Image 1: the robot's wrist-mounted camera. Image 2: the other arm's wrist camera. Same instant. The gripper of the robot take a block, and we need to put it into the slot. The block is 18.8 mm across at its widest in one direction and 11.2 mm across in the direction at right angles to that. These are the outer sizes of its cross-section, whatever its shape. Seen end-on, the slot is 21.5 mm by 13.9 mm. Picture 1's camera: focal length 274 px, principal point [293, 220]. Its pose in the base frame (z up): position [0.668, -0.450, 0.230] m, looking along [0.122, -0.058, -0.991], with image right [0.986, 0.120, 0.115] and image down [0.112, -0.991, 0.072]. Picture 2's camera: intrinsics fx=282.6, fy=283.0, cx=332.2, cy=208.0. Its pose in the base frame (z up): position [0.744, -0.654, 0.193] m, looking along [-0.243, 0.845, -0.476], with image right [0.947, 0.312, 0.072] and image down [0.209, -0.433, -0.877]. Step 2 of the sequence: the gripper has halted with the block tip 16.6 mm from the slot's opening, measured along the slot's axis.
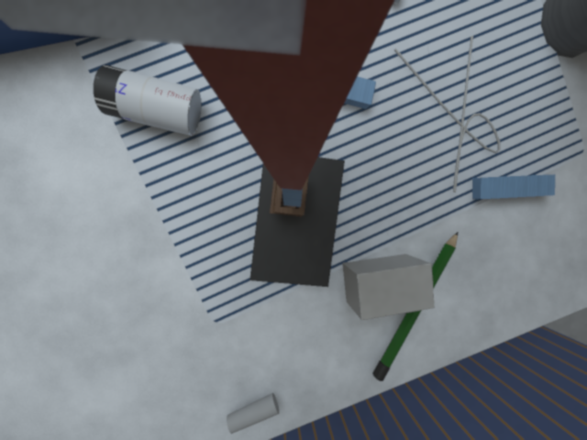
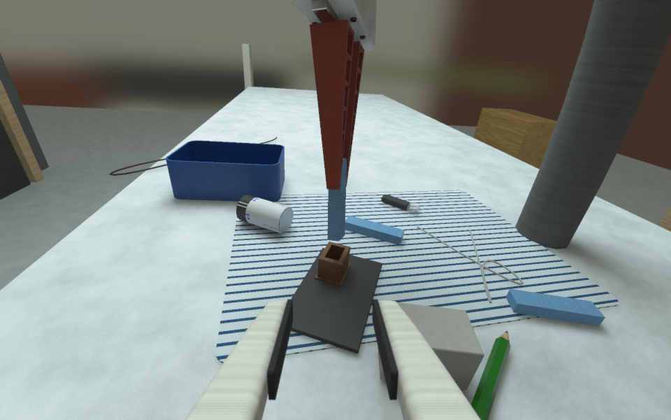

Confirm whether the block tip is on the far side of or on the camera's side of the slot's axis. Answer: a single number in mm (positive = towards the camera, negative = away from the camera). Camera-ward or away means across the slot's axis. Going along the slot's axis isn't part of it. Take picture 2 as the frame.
0.0
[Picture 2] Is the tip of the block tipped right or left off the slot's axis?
Right
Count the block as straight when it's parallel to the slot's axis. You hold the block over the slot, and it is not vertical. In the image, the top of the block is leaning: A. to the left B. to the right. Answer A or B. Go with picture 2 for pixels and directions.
A
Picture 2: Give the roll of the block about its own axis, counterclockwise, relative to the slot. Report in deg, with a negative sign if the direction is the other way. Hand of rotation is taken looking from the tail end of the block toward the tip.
0
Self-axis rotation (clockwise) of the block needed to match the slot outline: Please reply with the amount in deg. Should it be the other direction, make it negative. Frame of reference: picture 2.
0
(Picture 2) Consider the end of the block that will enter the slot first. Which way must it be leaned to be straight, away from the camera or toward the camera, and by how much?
Away from the camera, 17°
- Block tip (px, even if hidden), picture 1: [293, 193]
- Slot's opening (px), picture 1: [291, 193]
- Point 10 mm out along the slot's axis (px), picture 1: [292, 193]
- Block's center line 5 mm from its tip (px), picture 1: [293, 190]
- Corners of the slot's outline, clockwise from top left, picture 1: [283, 177], [302, 180], [298, 209], [280, 206]
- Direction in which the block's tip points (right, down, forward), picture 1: [0.00, 0.21, 0.98]
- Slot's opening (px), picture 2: [335, 252]
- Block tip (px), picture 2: [336, 238]
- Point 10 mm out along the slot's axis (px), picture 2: [335, 243]
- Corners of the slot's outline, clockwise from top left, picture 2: [331, 244], [345, 247], [338, 260], [324, 257]
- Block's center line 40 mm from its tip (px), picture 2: [337, 195]
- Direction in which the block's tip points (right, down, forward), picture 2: [-0.02, 0.98, 0.19]
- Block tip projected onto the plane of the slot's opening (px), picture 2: [335, 252]
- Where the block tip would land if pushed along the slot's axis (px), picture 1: [291, 193]
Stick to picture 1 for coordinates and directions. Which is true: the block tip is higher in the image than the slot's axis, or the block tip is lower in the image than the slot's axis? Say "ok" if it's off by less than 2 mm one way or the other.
ok
